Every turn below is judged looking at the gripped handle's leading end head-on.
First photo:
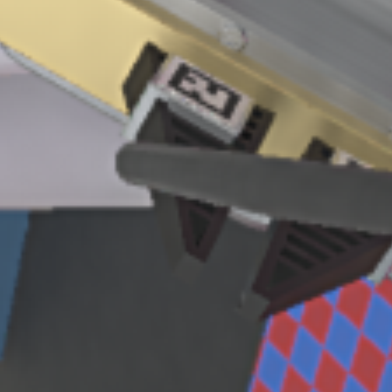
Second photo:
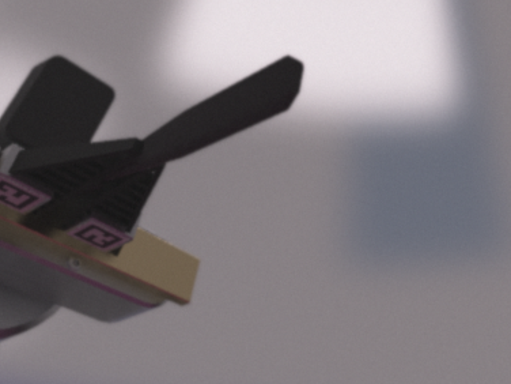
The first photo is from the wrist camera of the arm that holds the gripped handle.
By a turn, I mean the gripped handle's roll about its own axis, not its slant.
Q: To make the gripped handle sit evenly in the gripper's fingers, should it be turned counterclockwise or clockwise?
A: clockwise
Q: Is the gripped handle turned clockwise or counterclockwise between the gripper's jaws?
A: counterclockwise
